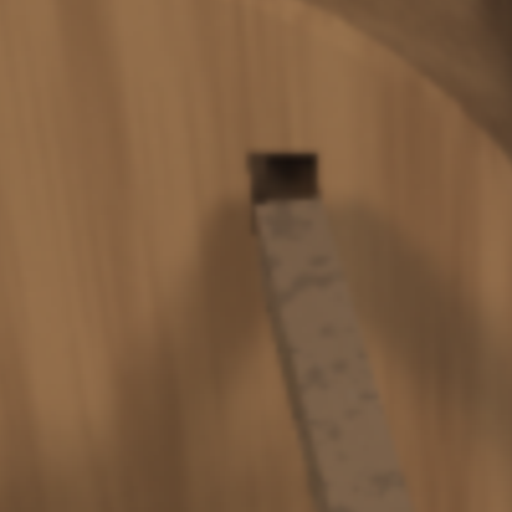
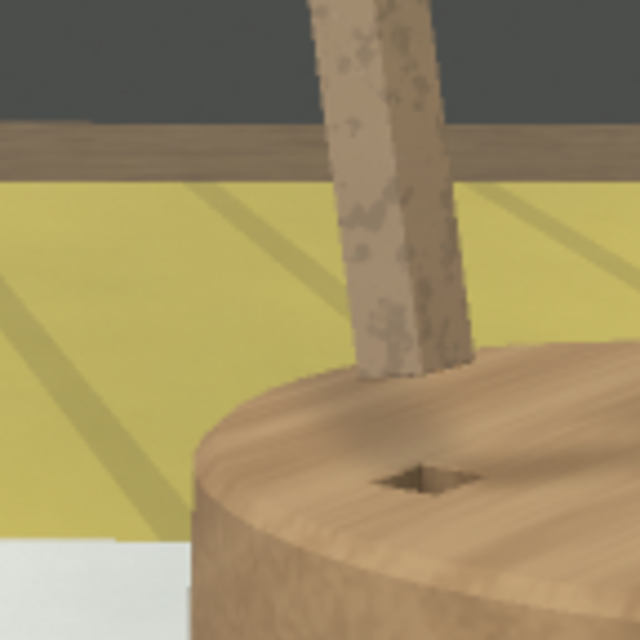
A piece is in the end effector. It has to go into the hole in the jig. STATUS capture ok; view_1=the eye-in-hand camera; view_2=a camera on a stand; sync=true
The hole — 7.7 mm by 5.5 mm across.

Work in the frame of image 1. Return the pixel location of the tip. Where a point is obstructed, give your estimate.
[290, 240]
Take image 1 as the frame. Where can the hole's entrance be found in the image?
[285, 196]
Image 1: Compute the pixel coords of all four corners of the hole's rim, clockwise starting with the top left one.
[247, 153], [316, 153], [321, 237], [254, 237]
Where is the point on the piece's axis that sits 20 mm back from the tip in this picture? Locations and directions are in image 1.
[330, 391]
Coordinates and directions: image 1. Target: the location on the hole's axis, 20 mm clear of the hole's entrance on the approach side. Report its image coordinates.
[265, 333]
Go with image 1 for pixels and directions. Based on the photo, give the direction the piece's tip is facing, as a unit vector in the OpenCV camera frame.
[-0.20, -0.67, 0.71]
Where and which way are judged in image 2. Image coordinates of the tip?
[417, 372]
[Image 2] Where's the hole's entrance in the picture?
[429, 478]
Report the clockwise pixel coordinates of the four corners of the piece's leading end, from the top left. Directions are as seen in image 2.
[359, 381], [412, 368], [475, 362], [422, 376]
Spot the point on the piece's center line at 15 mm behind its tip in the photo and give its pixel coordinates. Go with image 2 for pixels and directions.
[390, 160]
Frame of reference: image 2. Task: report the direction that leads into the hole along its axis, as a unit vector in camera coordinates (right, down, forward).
[-0.05, 0.98, 0.18]
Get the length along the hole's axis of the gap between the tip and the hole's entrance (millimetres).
7.6
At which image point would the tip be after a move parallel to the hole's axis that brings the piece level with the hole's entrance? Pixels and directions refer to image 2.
[413, 477]
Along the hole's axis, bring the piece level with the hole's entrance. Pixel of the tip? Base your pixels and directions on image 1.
[297, 191]
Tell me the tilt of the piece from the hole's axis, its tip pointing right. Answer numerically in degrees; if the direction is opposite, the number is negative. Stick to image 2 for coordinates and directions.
10
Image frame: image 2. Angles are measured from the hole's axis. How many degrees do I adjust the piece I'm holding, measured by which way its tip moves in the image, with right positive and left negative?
-10°
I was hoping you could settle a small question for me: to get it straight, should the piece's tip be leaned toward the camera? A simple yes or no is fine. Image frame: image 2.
No
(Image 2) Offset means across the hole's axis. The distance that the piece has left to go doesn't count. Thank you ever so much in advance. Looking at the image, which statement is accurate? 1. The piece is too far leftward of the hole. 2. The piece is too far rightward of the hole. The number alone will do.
1
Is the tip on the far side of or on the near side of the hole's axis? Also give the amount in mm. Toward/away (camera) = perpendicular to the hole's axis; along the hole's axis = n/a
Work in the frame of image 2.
0.1 mm to the far side
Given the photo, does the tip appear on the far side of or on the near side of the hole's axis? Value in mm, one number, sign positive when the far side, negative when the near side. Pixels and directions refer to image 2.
0.1
